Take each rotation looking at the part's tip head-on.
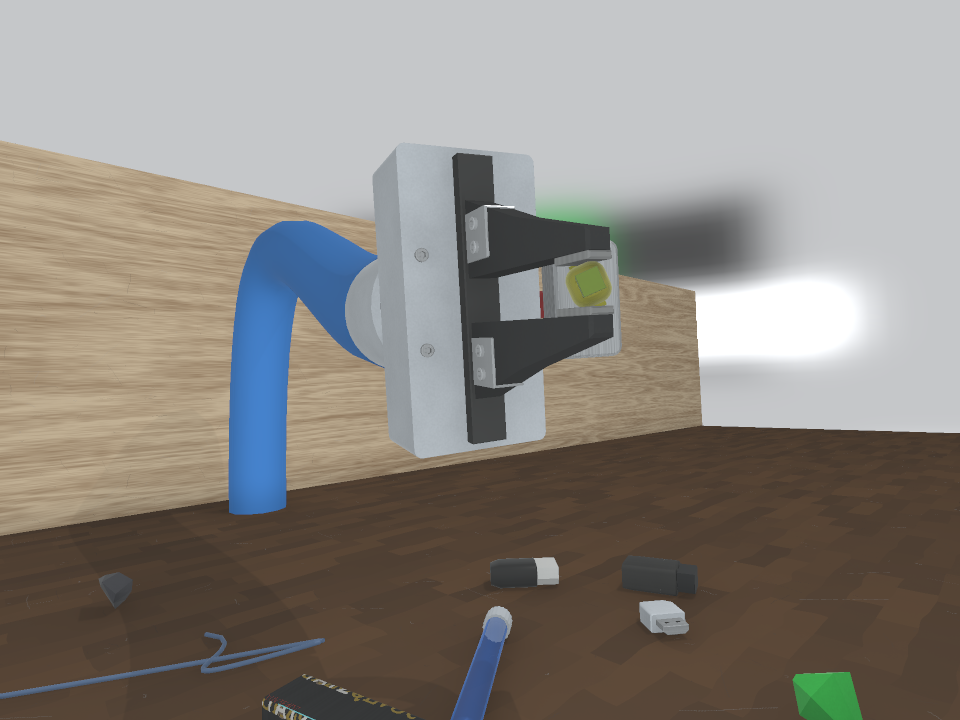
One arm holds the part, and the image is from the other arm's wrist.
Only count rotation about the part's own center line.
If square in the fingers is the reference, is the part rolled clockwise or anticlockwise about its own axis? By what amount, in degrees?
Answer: 20.7 degrees anticlockwise
